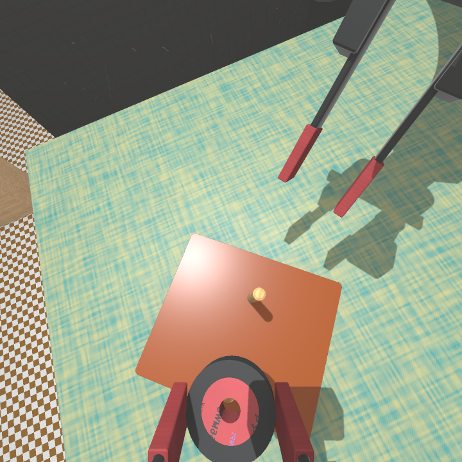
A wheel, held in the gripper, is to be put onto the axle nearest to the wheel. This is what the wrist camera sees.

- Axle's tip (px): (228, 395)
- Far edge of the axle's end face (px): (228, 400)
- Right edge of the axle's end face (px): (232, 395)
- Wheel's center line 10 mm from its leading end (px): (230, 407)
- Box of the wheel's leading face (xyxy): [192, 355, 274, 451]
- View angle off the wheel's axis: 18°
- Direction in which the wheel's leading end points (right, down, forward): [0.12, 0.30, 0.95]
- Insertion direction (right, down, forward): [0.00, 0.30, 0.95]
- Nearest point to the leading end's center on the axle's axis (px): (228, 401)
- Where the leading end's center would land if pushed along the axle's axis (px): (232, 395)
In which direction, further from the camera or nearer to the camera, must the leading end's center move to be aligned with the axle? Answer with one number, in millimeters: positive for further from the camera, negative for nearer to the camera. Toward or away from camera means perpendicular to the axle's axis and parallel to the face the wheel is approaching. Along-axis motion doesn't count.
0.2
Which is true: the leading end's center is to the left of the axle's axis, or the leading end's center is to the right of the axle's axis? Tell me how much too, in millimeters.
2.6 mm right
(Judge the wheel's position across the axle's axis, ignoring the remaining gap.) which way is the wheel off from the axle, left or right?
right
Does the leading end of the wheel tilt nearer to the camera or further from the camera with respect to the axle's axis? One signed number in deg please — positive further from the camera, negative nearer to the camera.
0
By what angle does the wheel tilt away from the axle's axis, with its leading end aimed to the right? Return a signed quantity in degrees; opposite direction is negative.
7
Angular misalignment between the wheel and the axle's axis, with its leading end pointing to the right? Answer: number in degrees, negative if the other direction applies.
7
